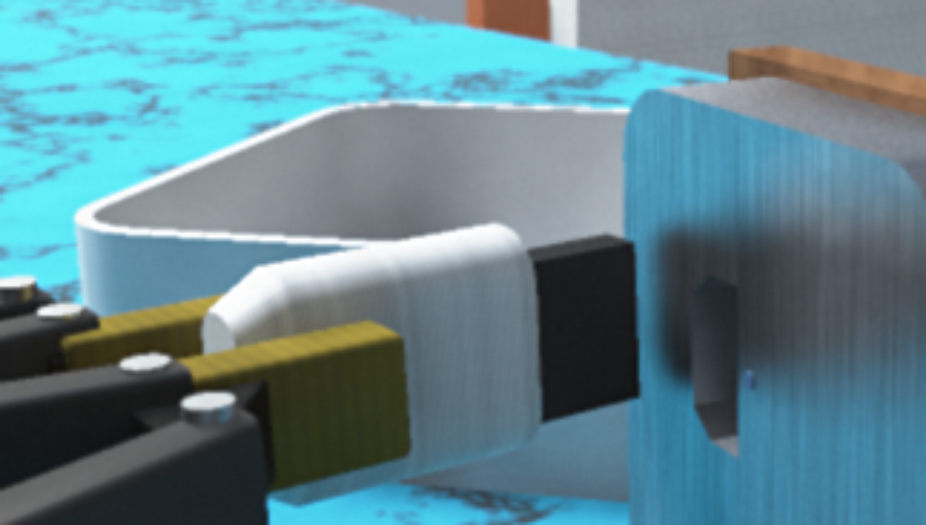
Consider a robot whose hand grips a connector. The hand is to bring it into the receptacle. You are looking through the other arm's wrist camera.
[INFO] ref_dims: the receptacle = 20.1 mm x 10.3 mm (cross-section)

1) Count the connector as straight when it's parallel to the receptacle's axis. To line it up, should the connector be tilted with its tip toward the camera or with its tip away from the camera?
Tilt it 7° with its tip toward the camera.
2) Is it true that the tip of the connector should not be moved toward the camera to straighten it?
No
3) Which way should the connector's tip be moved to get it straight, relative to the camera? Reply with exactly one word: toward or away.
toward
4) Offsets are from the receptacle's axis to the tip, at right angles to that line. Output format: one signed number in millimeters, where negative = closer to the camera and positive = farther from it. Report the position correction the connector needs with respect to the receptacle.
-16
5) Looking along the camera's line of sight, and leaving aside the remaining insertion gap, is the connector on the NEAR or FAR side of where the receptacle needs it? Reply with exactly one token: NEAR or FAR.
FAR
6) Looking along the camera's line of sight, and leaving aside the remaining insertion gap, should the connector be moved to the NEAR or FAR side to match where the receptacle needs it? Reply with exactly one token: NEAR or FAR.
NEAR
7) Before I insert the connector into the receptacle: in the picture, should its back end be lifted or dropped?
Lifted
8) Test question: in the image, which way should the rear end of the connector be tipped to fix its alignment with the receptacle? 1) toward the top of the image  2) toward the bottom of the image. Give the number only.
1
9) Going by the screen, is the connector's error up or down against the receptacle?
The error is up on the screen.
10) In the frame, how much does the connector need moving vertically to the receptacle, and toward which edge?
8 mm, toward the bottom edge
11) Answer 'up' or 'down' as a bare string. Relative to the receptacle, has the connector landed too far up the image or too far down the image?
up
